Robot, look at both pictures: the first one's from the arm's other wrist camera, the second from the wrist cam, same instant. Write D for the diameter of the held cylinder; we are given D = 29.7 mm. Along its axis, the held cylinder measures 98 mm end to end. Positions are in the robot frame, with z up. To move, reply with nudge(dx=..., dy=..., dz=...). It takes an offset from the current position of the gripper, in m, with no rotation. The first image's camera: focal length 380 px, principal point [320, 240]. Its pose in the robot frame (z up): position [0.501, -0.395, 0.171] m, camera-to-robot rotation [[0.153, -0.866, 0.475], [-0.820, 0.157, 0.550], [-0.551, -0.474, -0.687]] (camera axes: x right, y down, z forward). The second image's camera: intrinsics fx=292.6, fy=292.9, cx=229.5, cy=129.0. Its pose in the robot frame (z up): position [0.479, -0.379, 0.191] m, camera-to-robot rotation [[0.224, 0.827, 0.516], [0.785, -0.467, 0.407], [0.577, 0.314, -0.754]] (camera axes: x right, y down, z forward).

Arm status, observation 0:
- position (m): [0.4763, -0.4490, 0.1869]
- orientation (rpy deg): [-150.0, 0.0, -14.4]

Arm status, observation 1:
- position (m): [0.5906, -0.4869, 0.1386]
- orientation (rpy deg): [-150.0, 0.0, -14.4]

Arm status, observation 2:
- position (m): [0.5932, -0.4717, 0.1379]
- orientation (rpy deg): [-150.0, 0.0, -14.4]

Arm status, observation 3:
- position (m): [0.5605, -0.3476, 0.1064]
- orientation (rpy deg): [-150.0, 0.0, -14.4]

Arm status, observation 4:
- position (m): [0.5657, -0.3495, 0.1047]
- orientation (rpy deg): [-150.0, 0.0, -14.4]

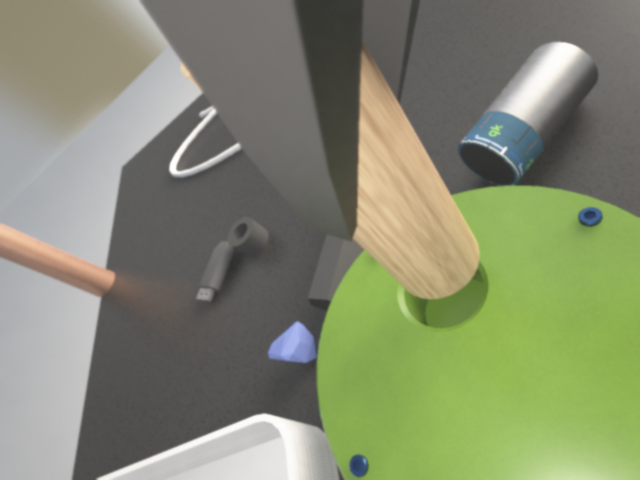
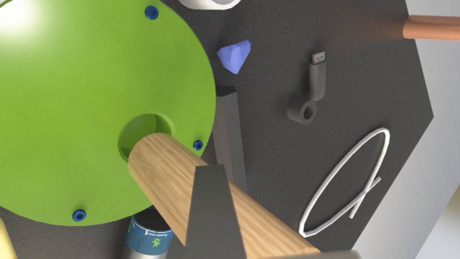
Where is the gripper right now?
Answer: [0.5657, -0.3495, 0.1047]
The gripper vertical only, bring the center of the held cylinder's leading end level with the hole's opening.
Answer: nudge(dx=0.0000, dy=0.0000, dz=-0.0160)
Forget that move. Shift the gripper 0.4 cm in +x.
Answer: nudge(dx=0.0040, dy=0.0000, dz=0.0000)
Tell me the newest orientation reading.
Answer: [-150.0, 0.0, -14.4]
